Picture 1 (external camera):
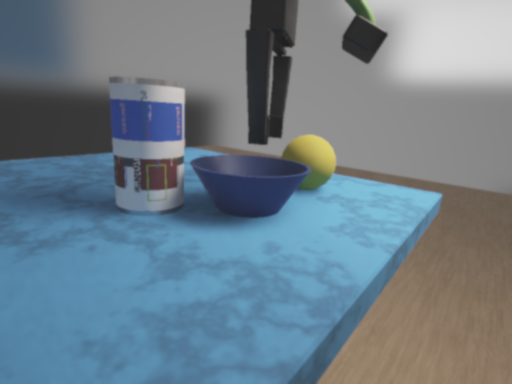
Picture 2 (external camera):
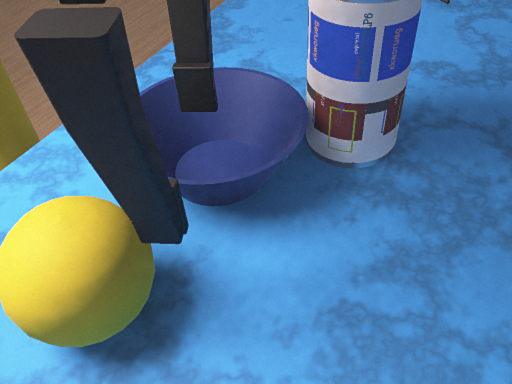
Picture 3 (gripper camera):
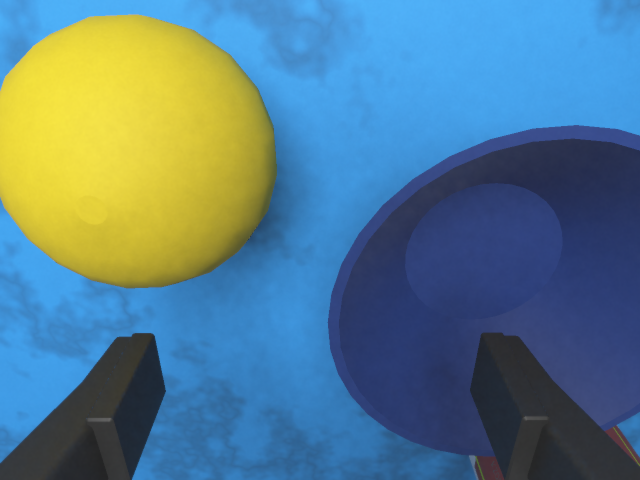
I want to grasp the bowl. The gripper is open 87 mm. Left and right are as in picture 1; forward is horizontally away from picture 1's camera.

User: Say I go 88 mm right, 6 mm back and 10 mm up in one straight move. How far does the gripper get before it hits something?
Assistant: About 22 mm
